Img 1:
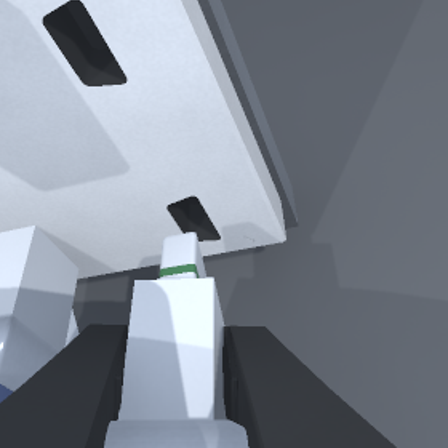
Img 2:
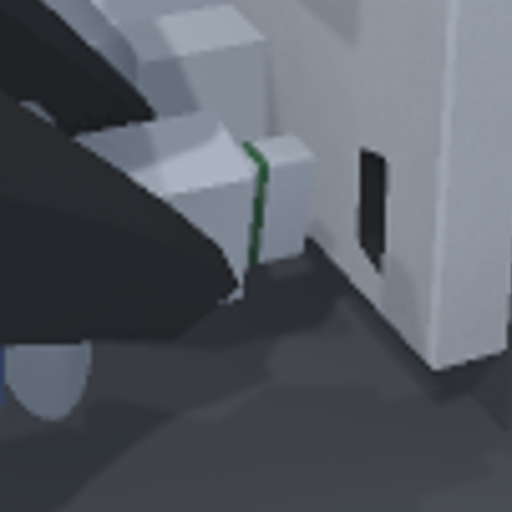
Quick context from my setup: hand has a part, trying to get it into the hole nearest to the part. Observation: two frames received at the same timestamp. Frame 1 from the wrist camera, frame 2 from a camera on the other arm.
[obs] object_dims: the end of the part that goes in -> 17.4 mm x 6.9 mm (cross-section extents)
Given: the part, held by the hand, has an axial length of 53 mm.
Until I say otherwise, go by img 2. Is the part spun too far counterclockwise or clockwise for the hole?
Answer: Clockwise
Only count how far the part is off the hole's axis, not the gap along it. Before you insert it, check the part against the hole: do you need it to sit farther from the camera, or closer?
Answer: Farther
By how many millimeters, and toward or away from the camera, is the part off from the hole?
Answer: 3.2 mm toward the camera.
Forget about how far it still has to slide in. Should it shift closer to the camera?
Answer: No
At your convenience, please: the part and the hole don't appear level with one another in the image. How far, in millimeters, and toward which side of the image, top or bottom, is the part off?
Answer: Toward the top, 4.4 mm
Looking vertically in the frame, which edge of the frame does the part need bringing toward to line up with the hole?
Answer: The bottom edge
